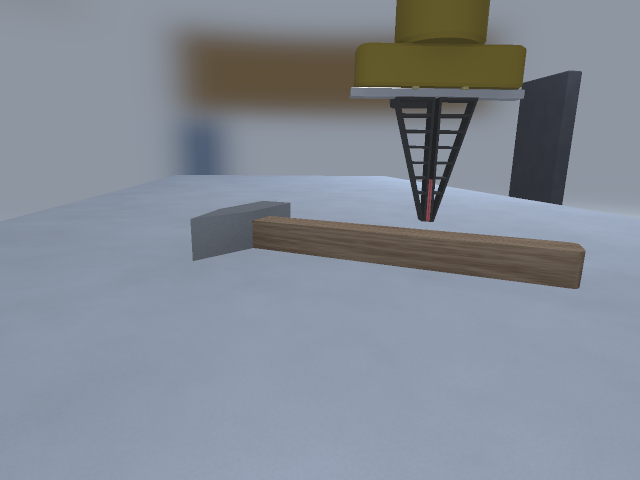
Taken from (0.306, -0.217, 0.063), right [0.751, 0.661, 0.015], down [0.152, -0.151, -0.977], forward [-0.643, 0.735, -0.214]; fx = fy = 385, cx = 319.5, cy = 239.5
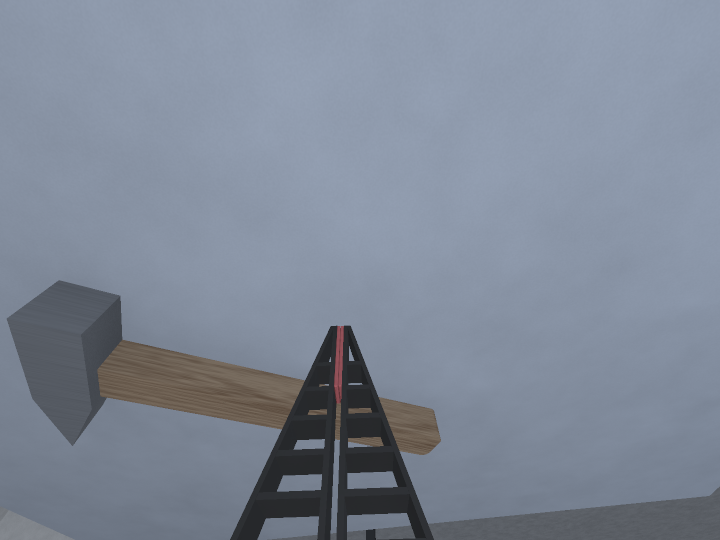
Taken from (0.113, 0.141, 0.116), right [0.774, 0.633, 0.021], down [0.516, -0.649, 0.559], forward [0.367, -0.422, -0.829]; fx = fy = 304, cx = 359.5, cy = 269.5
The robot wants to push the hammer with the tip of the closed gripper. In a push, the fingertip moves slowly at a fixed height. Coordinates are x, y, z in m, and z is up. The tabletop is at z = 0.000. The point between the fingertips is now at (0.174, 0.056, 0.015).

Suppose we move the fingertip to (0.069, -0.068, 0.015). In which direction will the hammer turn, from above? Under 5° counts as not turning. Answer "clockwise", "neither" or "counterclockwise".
counterclockwise

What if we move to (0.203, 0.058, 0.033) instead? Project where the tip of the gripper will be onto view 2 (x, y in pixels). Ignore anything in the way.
(394, 388)
